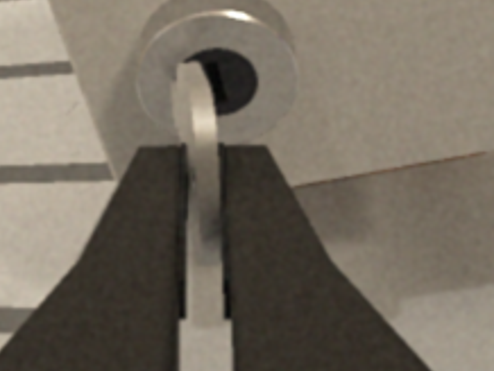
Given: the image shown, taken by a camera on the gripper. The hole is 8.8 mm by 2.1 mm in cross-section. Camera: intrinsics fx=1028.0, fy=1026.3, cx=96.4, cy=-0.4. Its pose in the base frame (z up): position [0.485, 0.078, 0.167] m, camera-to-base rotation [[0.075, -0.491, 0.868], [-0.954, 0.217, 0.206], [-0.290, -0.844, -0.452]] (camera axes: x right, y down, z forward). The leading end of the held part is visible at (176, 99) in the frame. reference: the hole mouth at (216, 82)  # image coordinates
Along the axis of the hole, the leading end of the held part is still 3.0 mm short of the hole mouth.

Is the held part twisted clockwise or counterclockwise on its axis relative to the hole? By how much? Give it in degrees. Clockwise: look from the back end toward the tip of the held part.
Clockwise, 12 deg
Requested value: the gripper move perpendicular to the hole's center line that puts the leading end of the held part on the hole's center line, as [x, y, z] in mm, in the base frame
[0.0, -7.3, -0.2]
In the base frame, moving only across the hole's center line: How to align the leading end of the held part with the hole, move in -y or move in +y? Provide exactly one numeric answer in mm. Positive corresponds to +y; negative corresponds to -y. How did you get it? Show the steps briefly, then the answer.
Move right ≈ 7.1 mm, along [0.00, -0.97, -0.23]
Move away from the camera ≈ -1.5 mm, along [0.00, 0.23, -0.97]
y: 7.1 × -0.97 + -1.5 × 0.23 = -7.2 mm
Answer: -7.2
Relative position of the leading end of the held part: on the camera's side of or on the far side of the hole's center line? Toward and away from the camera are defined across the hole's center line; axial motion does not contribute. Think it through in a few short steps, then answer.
Tip at (176, 99), hole at (216, 82)
Gap along the axis ≈ 3.0 mm
Pushed straight in, it lands at (177, 90)
Its miss has a component of 7.1 px away from the camera
Scale that way ≈ 4.64 px/mm
Offset = 7.1 / 4.64 = 1.5 mm
Answer: Far side
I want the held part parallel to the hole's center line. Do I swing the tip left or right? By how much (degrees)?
Right, 6 deg
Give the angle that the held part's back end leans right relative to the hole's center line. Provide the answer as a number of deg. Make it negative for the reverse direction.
+6
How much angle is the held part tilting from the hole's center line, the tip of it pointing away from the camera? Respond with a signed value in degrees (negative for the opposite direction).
+20
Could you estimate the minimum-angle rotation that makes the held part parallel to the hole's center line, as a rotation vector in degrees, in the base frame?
[0, -18, -11]
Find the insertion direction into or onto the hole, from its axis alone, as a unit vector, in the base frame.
[1.00, 0.00, 0.00]
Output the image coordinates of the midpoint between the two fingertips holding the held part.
(202, 161)
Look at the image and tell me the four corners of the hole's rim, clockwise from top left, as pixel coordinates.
(204, 63), (216, 61), (228, 101), (216, 103)
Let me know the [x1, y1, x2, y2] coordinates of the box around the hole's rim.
[204, 61, 228, 103]
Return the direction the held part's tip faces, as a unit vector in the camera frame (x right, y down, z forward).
[-0.01, -0.17, 0.99]
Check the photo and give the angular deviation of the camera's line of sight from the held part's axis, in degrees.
16 deg
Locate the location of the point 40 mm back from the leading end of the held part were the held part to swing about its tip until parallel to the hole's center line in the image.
(174, 260)
